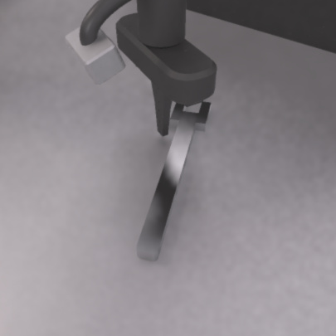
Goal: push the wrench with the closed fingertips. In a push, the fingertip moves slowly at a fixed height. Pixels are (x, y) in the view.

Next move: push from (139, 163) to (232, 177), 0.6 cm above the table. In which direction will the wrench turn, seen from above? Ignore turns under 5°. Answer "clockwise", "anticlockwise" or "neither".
anticlockwise
